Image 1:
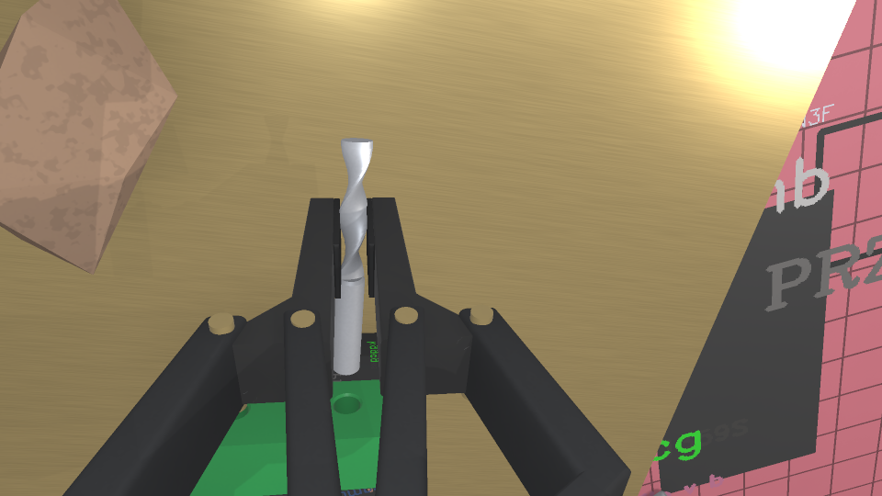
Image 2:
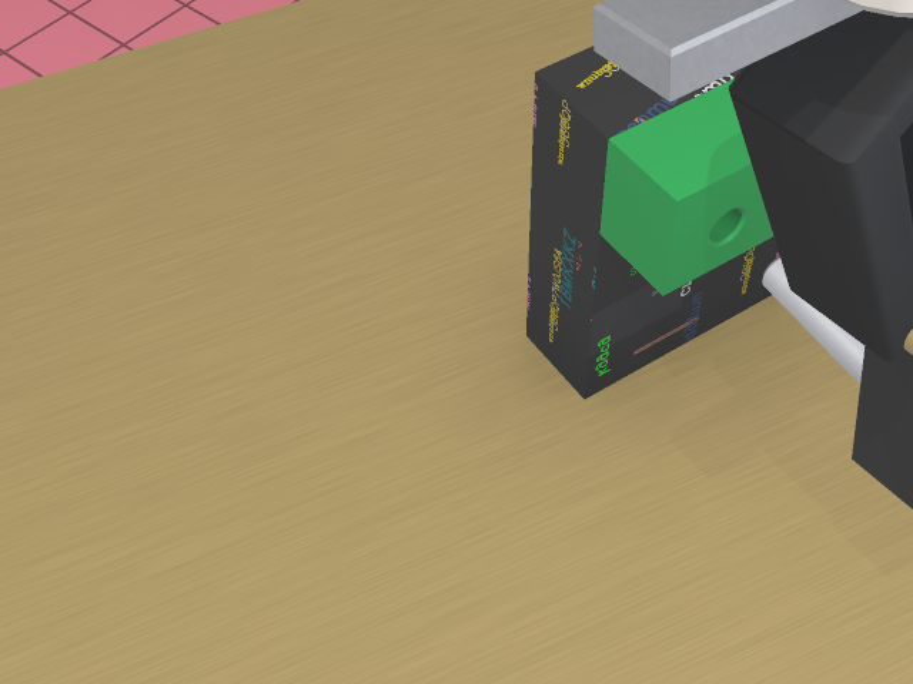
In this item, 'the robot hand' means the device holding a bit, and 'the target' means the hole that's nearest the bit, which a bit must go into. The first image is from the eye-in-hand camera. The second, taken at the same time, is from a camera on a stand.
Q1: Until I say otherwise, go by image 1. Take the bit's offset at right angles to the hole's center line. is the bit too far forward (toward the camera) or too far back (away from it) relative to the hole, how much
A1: too far forward, 1 mm

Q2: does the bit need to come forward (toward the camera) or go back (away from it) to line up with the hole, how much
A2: back, 1 mm

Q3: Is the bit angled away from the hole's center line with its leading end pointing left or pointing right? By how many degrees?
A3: 3° left
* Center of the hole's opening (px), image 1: [347, 403]
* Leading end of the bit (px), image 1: [346, 368]
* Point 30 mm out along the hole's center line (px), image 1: [344, 320]
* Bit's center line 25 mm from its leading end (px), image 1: [349, 295]
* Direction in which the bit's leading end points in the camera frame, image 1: [-0.11, 0.89, 0.45]
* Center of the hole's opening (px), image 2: [727, 227]
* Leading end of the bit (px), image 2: [776, 268]
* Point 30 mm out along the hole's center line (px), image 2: [838, 327]
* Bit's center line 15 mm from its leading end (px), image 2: [830, 322]
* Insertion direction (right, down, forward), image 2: [-0.55, -0.64, 0.54]
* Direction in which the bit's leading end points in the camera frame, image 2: [-0.50, -0.66, 0.56]
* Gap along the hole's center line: 14 mm
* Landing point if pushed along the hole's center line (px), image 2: [728, 224]
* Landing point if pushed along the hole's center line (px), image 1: [347, 405]

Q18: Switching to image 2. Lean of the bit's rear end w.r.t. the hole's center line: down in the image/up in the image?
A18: Down

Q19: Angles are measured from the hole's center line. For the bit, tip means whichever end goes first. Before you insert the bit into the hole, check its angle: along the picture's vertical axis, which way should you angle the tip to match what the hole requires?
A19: Down

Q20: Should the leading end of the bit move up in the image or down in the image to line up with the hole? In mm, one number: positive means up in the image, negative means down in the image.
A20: 0
